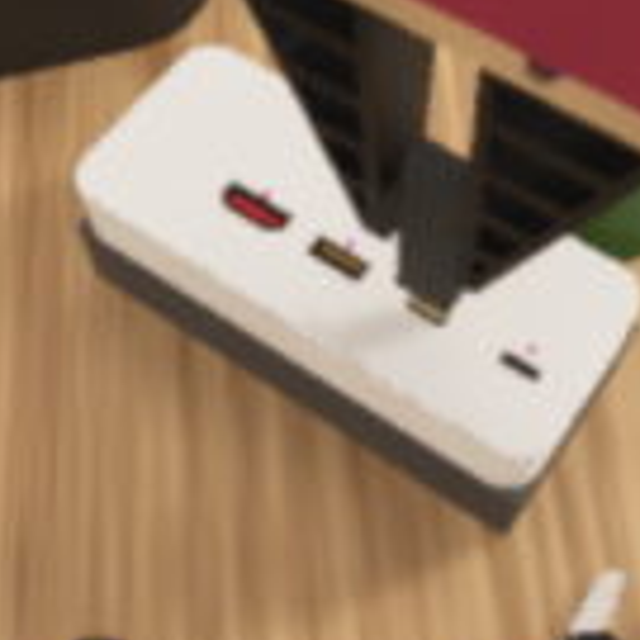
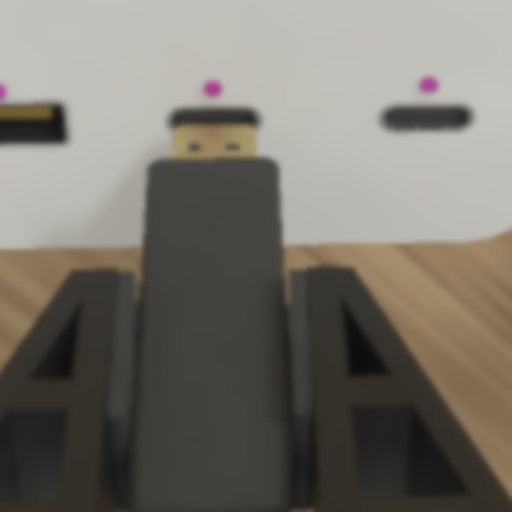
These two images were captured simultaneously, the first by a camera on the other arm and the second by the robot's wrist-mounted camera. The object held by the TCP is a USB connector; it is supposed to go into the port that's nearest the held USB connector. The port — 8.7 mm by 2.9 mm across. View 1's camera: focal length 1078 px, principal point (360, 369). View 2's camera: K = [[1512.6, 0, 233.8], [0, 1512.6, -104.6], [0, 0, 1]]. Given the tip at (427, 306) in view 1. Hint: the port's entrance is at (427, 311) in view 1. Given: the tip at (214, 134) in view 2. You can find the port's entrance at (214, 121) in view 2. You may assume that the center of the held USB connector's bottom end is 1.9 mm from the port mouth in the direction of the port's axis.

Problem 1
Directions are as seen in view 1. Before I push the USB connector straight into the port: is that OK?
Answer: Yes. It's lined up and straight, so guide it straight in.

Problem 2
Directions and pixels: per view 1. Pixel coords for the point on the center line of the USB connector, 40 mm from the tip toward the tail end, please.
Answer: (442, 182)

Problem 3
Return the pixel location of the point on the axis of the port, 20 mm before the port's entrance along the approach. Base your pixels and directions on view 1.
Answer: (433, 256)

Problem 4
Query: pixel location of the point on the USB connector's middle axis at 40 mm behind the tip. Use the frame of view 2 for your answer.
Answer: (212, 488)

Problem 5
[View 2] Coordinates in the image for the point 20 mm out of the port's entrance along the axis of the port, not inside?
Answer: (212, 271)

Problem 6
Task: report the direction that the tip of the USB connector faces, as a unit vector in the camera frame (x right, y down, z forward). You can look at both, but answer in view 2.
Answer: [-0.01, -0.53, 0.85]

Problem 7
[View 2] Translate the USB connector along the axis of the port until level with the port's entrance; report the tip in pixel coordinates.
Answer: (214, 121)

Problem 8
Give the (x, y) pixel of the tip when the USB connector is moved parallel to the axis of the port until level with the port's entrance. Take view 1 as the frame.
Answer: (427, 311)

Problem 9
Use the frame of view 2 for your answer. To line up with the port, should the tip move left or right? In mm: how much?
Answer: 0.0 mm
